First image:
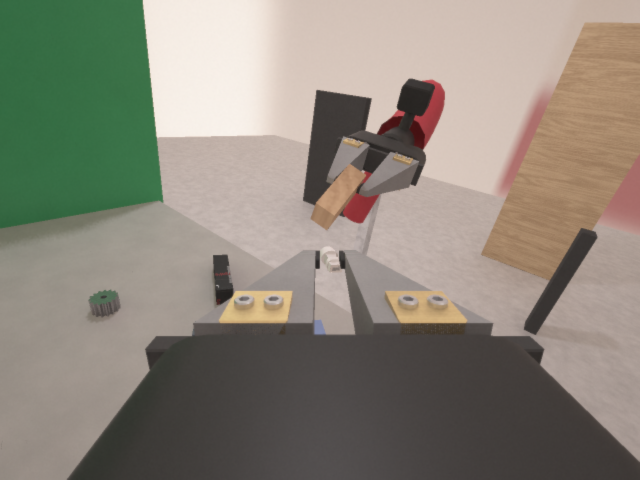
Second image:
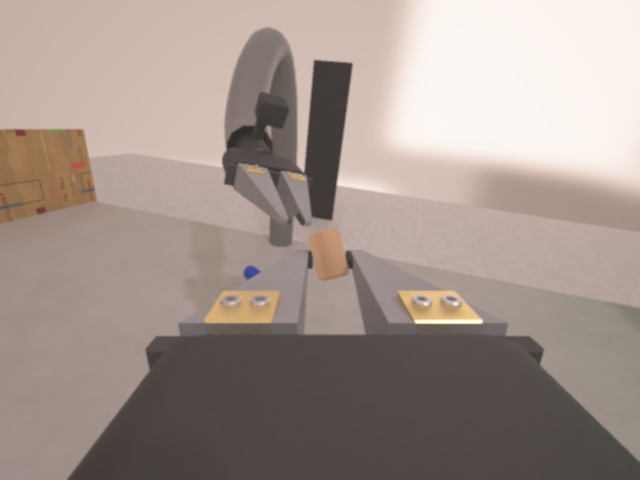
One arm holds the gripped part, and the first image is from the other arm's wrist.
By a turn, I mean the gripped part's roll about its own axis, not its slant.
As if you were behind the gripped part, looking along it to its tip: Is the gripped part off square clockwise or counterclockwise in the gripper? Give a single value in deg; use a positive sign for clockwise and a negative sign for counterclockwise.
-14
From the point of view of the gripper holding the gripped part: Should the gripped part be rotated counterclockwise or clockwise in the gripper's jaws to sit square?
Clockwise
